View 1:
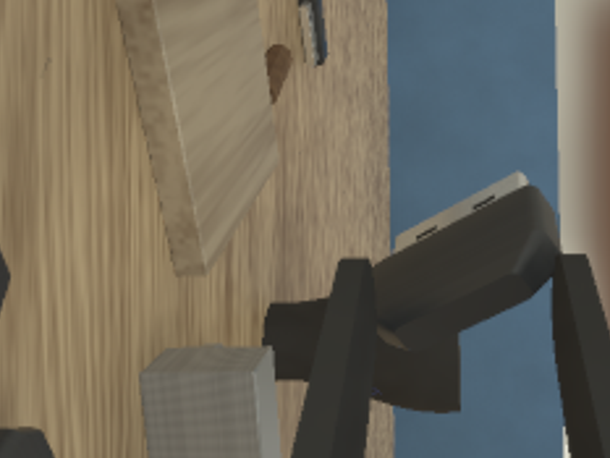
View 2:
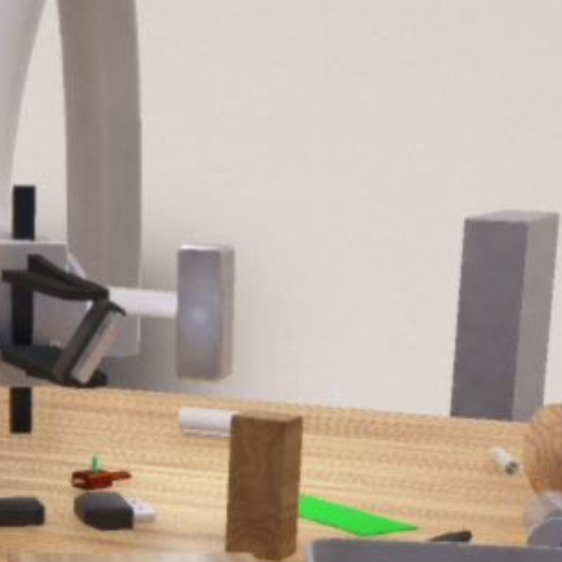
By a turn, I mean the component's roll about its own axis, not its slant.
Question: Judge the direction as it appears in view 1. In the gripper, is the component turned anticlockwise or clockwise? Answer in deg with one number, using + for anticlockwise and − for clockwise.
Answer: 32

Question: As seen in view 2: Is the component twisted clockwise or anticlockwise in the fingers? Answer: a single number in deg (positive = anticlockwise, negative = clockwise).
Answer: -32
